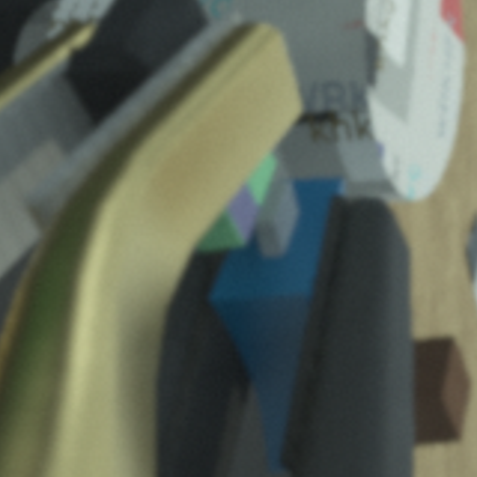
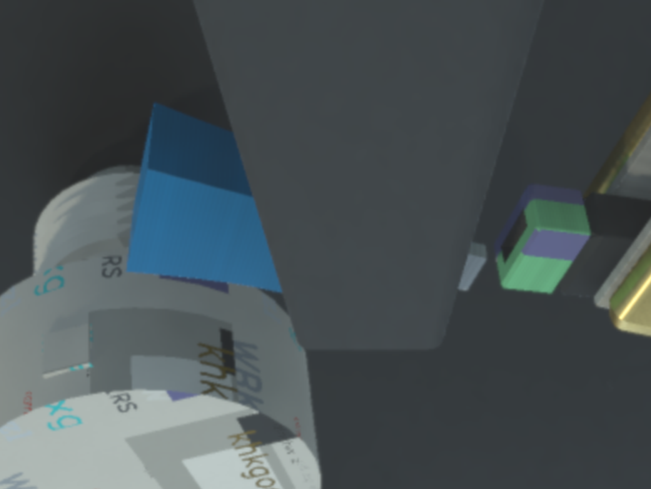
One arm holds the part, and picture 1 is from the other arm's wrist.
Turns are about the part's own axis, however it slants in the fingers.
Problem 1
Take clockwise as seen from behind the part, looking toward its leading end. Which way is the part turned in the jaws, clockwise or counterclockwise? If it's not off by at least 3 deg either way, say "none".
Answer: none
